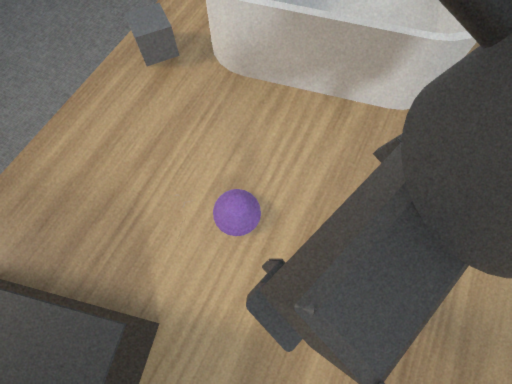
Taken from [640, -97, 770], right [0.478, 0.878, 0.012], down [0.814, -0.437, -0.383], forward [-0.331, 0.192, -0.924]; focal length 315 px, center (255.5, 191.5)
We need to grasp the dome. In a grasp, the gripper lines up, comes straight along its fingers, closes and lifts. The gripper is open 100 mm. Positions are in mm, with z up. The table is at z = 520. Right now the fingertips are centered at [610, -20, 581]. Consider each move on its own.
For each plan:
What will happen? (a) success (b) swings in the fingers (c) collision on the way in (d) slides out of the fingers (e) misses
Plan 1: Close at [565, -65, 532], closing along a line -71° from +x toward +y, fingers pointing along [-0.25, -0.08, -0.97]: d
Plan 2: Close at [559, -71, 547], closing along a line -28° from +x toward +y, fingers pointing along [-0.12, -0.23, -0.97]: e
